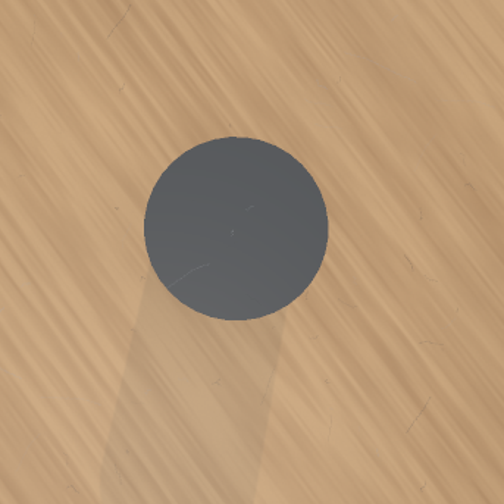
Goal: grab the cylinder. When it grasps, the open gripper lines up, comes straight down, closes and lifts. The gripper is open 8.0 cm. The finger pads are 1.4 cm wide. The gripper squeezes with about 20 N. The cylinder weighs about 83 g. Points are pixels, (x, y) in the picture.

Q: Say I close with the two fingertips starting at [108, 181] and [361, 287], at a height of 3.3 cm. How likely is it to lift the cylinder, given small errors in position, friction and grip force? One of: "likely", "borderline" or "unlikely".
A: likely
